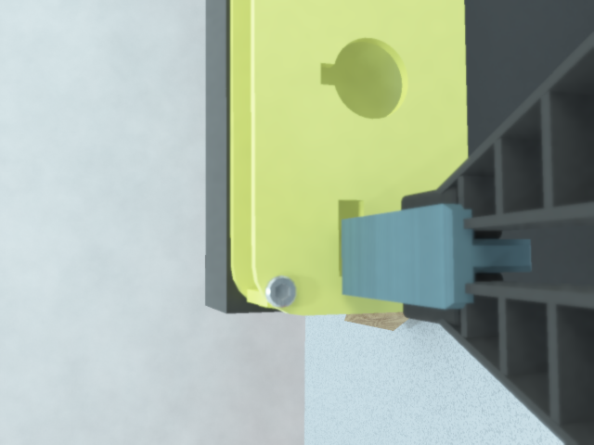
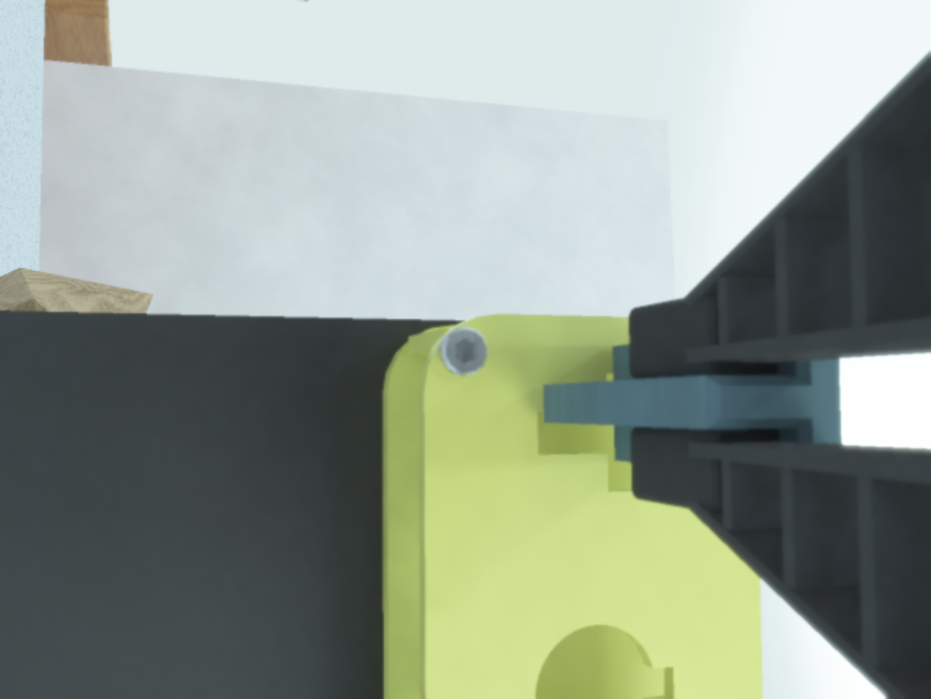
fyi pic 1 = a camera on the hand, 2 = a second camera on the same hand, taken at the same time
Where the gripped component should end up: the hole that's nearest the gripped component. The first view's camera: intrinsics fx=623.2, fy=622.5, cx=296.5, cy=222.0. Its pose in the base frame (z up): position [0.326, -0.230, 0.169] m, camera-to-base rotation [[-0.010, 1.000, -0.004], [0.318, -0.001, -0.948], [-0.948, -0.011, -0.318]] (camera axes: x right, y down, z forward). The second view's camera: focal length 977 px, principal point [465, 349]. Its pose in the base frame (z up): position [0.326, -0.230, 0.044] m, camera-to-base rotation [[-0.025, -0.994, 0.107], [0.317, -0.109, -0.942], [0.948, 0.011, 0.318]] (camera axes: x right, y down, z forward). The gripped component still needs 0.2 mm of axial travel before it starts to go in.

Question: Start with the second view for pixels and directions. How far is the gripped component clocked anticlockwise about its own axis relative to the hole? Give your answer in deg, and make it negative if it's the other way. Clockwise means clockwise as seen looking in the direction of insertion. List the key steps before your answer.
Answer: Across its tip, its midline runs from [592, 353] to [594, 453]
Matched to the hole, that would run from [592, 353] to [594, 453]
So it's rolled about 0°
=> 0
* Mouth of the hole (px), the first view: [373, 238]
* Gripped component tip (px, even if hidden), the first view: [373, 256]
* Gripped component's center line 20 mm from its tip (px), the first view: [417, 256]
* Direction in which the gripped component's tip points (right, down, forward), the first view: [-0.32, 0.06, 0.95]
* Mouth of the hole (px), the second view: [592, 432]
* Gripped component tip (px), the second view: [593, 403]
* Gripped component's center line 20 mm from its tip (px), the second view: [663, 402]
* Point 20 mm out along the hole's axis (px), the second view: [662, 436]
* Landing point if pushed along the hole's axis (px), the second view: [593, 403]
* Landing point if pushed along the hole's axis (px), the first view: [373, 256]
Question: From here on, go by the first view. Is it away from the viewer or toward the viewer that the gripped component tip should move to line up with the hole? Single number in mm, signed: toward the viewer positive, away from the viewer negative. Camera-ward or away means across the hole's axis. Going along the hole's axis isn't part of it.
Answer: -0.3
